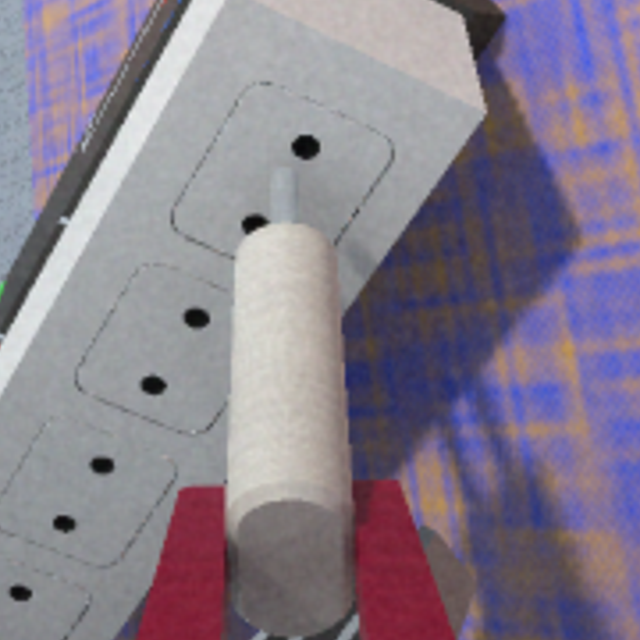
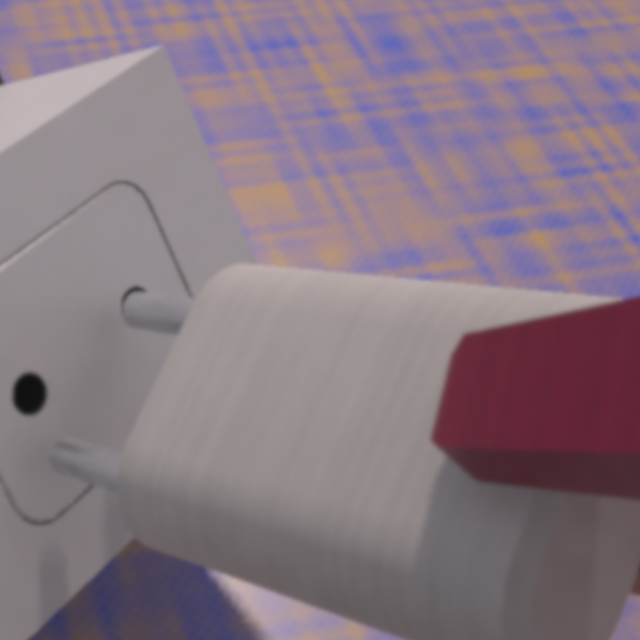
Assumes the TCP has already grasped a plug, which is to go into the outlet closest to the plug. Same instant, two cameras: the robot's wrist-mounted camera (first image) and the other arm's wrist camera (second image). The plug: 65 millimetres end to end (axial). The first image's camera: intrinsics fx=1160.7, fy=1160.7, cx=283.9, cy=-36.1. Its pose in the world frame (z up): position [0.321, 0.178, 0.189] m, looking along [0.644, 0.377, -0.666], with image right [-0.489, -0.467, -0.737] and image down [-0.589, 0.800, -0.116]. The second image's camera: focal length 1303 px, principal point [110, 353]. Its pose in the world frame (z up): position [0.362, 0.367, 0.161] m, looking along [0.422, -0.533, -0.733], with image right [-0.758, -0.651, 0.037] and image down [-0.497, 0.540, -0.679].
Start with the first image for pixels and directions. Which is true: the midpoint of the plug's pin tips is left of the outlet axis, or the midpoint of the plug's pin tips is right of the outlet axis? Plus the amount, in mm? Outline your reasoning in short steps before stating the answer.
Tip at [286, 216], outlet at [280, 187]
Gap along the axis ≈ 3.5 mm
Pushed straight in, it lands at [287, 204]
Its miss has a component of 7.5 px right
Scale that way ≈ 5.67 px/mm
Offset = 7.5 / 5.67 = 1.3 mm
Answer: 1.3 mm right
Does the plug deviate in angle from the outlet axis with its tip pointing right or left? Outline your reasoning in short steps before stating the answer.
Tip at [286, 216]
50 mm back along its center line: [290, 468]
If it were straight, that would be at [277, 442]
The difference has a component of 13.9 px right
At about 7.34 px/mm, that's 13.9 / 7.34 = 1.9 mm
Its rear end leans asin(1.9 / 50) = 2° that way, so its tip points left
Answer: left
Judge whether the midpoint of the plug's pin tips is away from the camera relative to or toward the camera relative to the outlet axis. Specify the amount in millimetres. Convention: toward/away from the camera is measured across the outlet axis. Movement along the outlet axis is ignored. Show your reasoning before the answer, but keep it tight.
The first image: tip at [286, 216], outlet at [280, 187]
The second image: tip at [98, 381], outlet at [84, 349]
Let g be the gap along the axis, d the offset away from the first image's camera, and s the offset to the right in the first image
s ≈ 1.3 mm
In the first image it looks 4.9 mm out along the axis: 0.58 g + 0.82 d = 4.9
In the second image it looks 1.6 mm out along the axis: 0.63 g - 0.4 d + 0.67 s = 1.6
Solving: g = 3.4 mm, d = 3.6 mm
Answer: 3.6 mm away
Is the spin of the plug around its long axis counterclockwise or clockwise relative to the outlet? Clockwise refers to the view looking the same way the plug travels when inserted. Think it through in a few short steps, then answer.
Across its tip, its midline runs from [274, 216] to [298, 216]
Matched to the outlet, that would run from [276, 212] to [297, 220]
So it's rolled about 29° counterclockwise
Answer: counterclockwise
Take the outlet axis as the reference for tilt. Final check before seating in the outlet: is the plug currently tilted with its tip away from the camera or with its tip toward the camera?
It is tilted with its tip 6° toward the camera.
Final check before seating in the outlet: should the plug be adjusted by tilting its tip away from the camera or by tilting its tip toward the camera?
It should be adjusted by tilting its tip 6° away from the camera.
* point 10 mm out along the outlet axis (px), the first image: [278, 222]
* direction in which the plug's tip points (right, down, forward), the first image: [-0.01, -0.50, 0.86]
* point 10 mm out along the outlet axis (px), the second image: [140, 350]
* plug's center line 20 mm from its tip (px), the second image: [217, 408]
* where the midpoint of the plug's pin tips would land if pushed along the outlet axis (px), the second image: [79, 381]
